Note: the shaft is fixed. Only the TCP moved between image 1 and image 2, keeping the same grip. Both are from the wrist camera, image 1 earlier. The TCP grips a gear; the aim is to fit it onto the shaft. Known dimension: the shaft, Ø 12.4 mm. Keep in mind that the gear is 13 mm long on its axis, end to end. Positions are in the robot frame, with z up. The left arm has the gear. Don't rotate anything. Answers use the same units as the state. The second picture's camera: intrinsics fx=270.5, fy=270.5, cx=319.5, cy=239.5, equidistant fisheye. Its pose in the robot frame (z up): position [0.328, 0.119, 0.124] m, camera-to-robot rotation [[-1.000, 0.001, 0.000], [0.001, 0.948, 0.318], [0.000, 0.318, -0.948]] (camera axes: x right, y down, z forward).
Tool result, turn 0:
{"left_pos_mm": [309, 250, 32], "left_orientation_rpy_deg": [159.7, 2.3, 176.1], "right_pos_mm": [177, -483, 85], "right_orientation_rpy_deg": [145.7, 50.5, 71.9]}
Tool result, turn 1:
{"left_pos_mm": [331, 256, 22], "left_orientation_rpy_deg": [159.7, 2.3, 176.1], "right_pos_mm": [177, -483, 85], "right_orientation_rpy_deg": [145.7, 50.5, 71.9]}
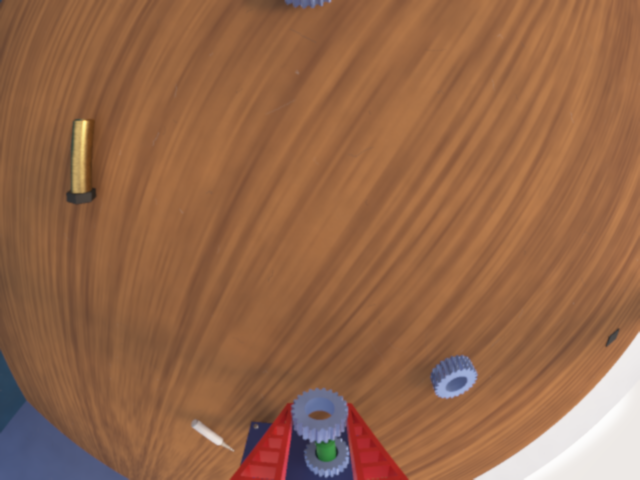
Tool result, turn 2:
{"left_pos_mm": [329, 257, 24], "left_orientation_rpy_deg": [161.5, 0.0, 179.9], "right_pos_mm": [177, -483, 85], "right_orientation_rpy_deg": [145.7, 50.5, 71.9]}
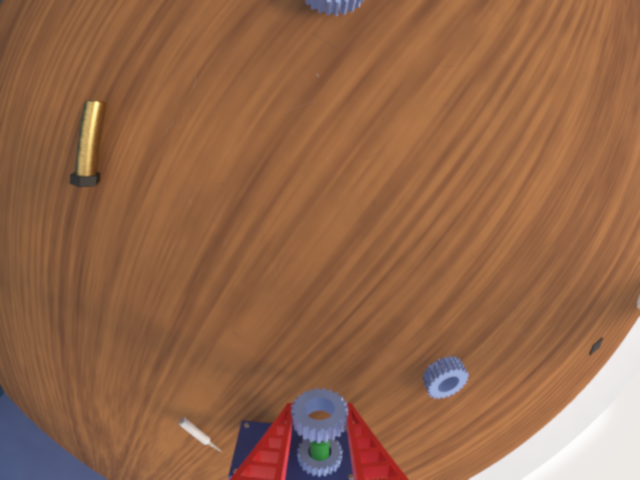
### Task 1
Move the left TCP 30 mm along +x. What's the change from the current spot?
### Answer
[30, 0, 0]

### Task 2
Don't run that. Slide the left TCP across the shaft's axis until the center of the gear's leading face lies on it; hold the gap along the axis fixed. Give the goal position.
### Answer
[329, 257, 23]
